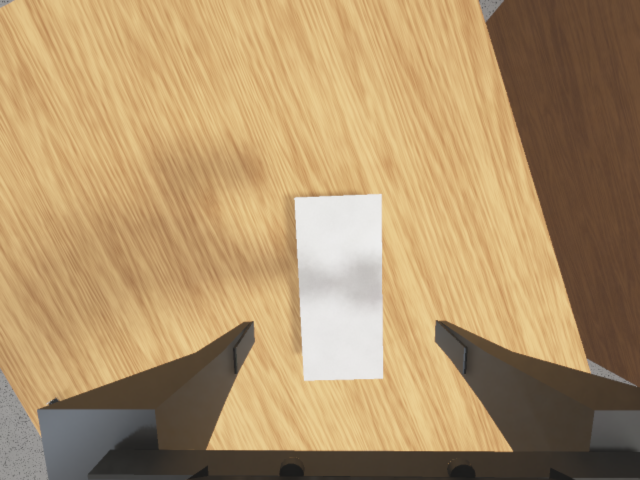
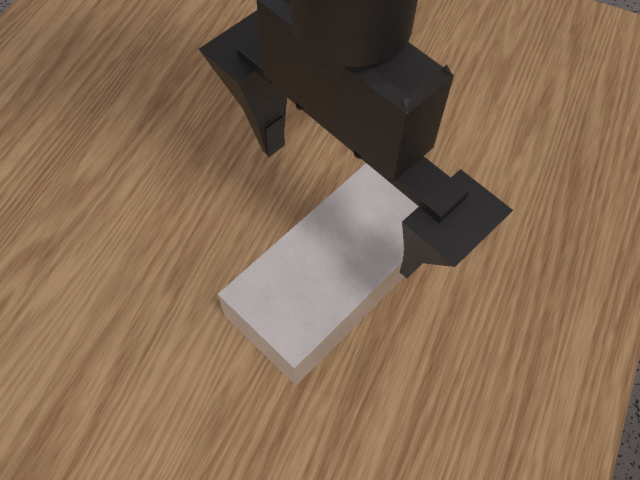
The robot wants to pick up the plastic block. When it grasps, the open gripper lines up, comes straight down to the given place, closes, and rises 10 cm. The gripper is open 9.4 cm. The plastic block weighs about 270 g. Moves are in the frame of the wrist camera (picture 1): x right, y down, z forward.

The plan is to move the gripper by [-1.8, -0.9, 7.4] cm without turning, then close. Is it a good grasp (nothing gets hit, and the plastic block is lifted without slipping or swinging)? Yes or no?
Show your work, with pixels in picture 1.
Open fingertips: [258, 286] and [369, 285]
Their height above the table: 1.1 cm
Way in: a finger hits the plastic block at [376, 287].
Answer: No

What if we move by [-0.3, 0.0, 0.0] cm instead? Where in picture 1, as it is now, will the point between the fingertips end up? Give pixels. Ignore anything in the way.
[338, 331]

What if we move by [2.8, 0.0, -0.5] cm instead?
[400, 335]

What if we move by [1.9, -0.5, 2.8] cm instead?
[368, 306]

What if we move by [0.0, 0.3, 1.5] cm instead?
[341, 326]

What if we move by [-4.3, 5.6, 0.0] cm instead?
[262, 439]

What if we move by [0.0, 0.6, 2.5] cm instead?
[339, 325]

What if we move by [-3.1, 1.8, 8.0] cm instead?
[299, 315]
